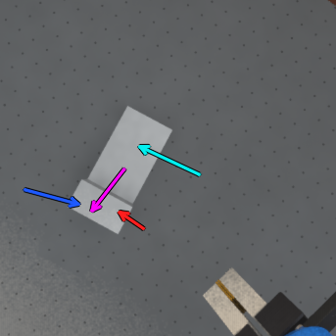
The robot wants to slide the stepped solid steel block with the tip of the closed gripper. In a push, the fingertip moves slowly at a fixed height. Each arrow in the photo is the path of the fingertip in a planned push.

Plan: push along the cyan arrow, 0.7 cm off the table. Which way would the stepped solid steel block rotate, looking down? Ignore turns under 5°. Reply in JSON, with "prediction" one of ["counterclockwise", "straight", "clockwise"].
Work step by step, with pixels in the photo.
The push goes from (199, 174) to (140, 146).
In the photo, it goes mostly left.
The center of mass is at (114, 183).
The push's line passes above the center of mass.
Pushing left, above the center of mass, turns it counterclockwise.
Answer: {"prediction": "counterclockwise"}
